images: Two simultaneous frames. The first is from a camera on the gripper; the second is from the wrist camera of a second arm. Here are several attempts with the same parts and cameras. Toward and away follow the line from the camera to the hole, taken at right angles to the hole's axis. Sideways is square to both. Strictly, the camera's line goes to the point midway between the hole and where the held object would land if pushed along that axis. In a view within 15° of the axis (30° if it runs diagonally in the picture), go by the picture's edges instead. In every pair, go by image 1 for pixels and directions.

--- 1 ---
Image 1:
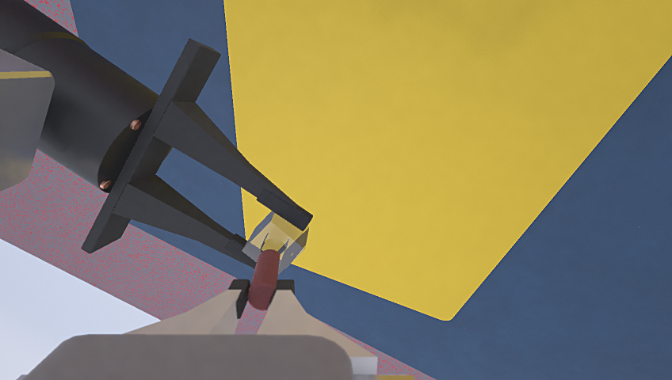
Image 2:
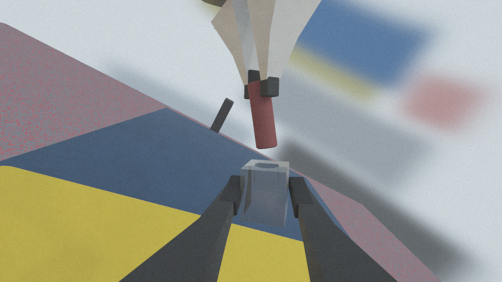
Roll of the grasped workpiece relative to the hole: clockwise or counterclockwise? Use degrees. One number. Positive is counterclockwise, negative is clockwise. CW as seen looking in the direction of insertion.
19

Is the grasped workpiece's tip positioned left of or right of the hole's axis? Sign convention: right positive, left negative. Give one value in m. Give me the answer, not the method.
0.0001

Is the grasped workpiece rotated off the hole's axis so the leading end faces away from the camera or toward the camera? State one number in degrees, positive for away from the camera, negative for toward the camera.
8

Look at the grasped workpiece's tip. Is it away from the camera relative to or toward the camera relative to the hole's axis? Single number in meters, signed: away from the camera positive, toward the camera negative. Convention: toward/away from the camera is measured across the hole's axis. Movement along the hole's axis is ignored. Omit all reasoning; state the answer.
-0.0001

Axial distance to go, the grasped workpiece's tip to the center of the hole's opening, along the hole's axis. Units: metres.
0.0095 m

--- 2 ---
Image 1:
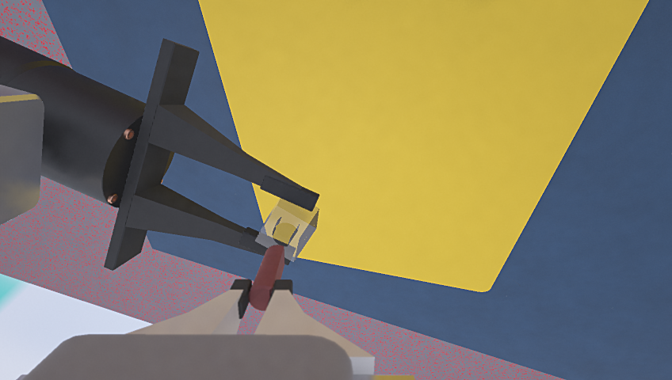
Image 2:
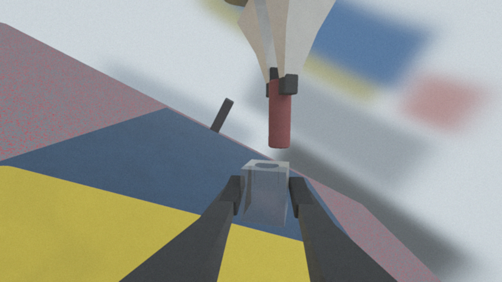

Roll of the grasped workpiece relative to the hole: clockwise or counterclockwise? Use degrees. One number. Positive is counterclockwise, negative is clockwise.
31

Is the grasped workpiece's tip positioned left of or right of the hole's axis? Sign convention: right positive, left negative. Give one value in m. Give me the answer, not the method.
-0.0004

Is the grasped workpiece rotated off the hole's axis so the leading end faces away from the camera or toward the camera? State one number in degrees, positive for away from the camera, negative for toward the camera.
0

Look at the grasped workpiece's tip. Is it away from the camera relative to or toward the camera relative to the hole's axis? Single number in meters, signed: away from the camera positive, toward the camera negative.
0.0063

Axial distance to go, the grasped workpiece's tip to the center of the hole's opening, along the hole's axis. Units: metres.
0.0099 m

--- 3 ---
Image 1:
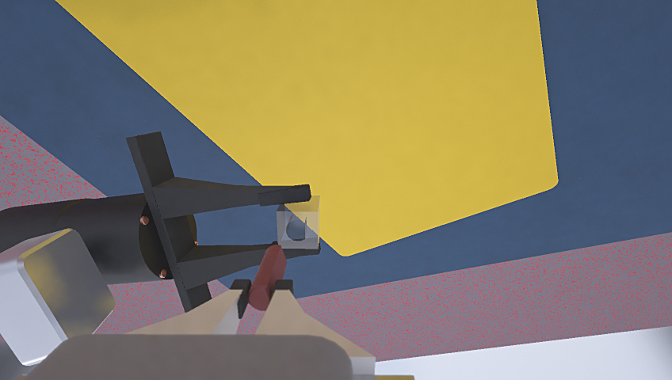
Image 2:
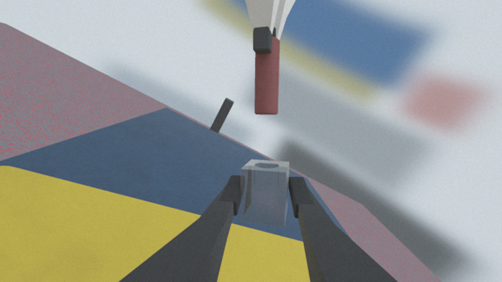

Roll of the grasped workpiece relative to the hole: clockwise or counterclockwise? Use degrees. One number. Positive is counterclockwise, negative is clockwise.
16

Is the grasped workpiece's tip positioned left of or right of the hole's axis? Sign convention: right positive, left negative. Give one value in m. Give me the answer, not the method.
-0.0061

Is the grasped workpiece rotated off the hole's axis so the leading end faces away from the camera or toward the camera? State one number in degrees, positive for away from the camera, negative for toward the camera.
0

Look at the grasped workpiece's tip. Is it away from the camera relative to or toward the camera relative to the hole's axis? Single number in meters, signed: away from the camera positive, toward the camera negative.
0.0021

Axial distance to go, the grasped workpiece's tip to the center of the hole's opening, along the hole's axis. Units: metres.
0.0269 m

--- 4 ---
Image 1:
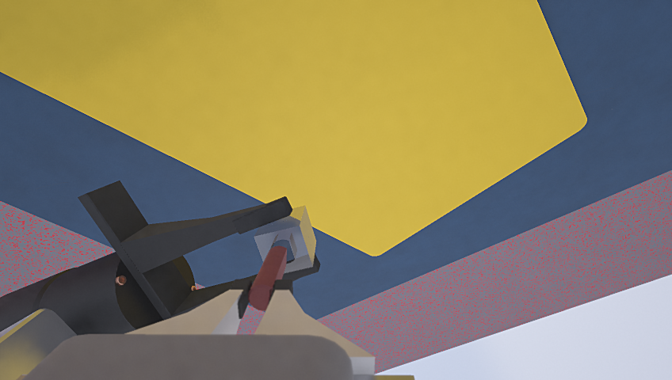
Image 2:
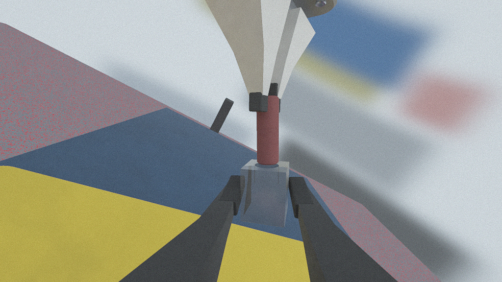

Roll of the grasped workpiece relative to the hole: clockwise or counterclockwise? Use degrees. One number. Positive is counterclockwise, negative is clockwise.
-20

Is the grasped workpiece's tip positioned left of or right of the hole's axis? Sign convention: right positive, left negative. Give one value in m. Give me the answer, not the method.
-0.0011

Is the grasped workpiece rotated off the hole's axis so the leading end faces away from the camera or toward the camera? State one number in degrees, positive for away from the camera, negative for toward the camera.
1

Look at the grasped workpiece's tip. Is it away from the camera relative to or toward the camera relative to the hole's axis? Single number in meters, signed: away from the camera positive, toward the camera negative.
0.0018

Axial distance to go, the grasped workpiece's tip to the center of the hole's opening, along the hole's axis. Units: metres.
0.0017 m

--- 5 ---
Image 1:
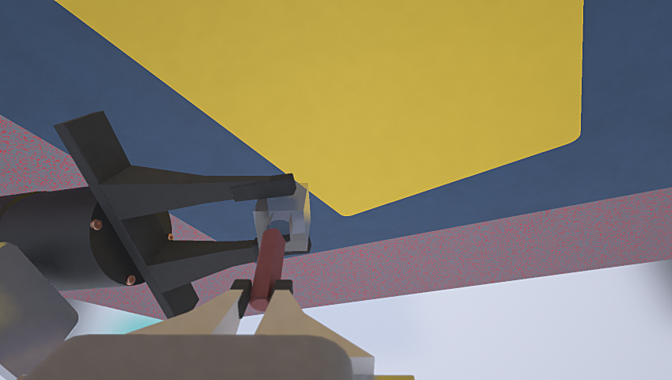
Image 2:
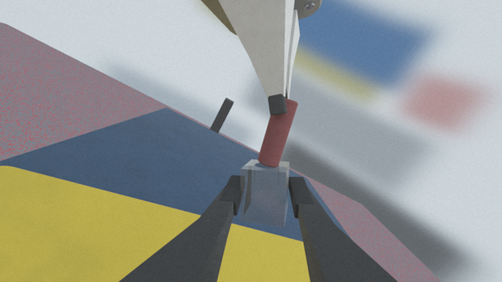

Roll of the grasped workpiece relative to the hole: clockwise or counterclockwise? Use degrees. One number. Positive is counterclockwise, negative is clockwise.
14

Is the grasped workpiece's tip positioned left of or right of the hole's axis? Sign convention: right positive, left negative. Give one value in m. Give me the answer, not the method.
-0.0020

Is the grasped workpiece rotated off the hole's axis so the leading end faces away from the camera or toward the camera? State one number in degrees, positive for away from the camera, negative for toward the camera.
-15

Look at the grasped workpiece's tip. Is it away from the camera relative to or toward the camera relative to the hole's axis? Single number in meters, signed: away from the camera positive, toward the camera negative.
0.0015

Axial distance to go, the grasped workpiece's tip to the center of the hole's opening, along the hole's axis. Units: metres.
0.0015 m

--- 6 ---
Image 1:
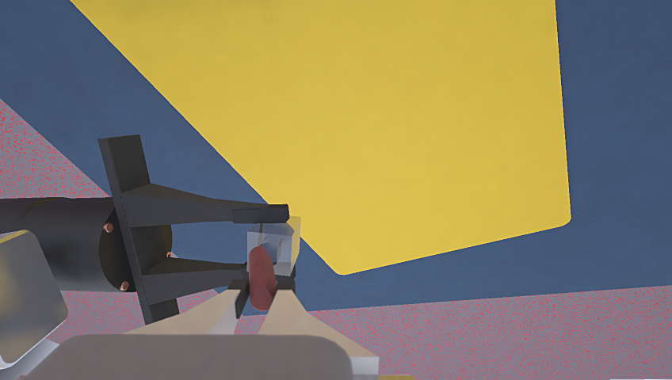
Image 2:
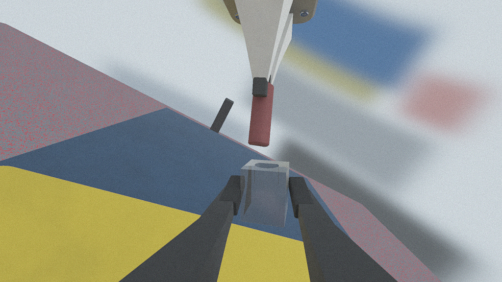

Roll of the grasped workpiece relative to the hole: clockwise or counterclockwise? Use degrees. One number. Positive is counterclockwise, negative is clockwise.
32

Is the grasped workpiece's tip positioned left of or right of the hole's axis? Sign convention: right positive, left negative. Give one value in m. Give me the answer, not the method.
-0.0030

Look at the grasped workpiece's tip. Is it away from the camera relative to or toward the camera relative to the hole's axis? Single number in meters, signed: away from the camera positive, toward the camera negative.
-0.0035

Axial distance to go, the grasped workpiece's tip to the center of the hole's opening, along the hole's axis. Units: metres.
0.0107 m
